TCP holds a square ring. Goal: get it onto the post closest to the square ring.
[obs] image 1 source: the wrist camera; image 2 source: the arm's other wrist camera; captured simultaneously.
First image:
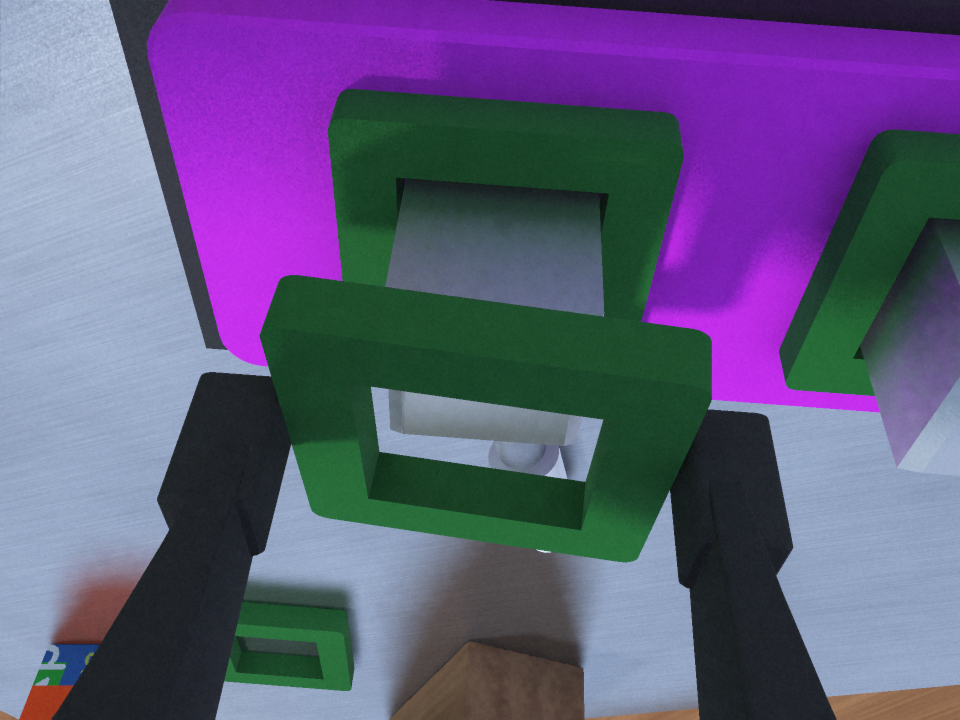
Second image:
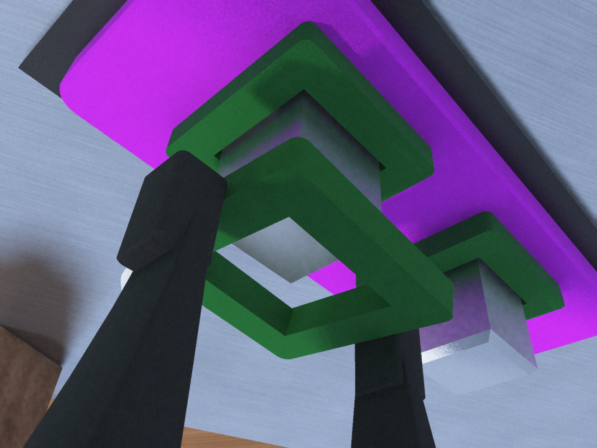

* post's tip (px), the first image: (487, 388)
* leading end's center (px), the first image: (485, 413)
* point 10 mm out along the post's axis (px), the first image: (482, 454)
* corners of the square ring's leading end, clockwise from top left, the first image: (275, 270), (717, 330), (637, 517), (325, 471)
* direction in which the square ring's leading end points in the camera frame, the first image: [0.14, -0.81, 0.56]
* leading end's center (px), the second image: (294, 255)
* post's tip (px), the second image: (293, 239)
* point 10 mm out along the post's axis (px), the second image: (289, 280)
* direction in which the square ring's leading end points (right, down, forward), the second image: [0.20, -0.75, 0.63]
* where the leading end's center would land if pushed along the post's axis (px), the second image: (296, 237)
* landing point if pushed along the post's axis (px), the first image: (487, 384)
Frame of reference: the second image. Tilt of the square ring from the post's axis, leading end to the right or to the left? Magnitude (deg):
right, 8.3°
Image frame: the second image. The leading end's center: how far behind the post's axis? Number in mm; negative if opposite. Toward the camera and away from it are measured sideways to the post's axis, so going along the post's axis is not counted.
-0.6
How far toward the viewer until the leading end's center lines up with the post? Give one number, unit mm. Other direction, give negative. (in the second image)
-0.6
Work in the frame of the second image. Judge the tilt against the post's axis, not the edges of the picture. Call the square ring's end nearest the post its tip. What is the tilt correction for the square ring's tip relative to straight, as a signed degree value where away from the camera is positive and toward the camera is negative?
+2.0°
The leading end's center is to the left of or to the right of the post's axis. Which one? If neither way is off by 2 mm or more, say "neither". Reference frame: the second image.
neither
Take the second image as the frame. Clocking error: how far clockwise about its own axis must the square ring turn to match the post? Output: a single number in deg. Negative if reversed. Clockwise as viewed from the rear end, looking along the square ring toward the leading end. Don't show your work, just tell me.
0.0
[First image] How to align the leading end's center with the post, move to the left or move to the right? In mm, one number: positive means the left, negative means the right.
0.0
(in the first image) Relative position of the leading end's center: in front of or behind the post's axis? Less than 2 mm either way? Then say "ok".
ok
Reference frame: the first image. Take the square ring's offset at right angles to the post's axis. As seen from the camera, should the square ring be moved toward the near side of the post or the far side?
far
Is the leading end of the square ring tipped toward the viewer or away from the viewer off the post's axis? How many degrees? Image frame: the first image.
toward, 7.2°
